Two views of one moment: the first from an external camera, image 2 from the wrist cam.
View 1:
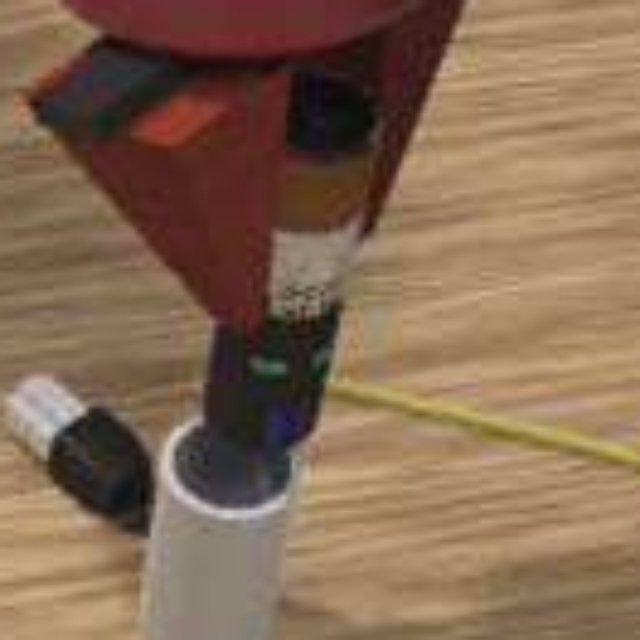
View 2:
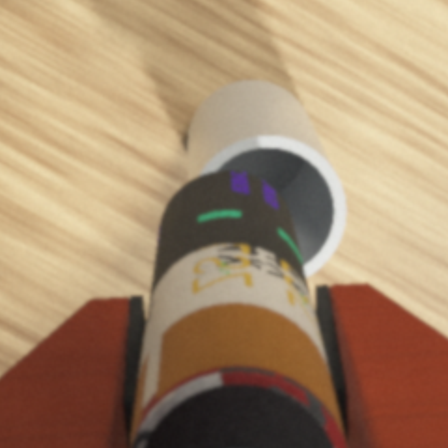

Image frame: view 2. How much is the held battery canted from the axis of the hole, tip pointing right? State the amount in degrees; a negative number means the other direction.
1

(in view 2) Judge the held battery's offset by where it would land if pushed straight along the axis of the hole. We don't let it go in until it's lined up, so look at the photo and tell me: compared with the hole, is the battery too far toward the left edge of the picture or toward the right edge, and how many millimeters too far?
Toward the left edge, 7.0 mm

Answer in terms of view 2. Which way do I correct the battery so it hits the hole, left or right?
right
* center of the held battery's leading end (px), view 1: (259, 411)
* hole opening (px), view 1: (231, 464)
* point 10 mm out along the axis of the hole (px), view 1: (237, 427)
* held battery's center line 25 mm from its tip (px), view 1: (279, 312)
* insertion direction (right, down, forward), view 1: [-0.01, 0.62, 0.79]
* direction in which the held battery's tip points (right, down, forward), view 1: [-0.02, 0.63, 0.78]
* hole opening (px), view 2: (267, 212)
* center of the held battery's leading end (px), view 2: (226, 235)
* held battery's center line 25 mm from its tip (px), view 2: (229, 297)
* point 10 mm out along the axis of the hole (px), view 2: (272, 232)
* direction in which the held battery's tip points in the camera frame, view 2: [0.01, -0.14, 0.99]
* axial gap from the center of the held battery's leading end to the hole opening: 8.5 mm
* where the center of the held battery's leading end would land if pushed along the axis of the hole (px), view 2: (224, 218)
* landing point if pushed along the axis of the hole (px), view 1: (253, 442)

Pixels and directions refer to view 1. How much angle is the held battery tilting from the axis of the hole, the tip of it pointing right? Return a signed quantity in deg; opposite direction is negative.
-1
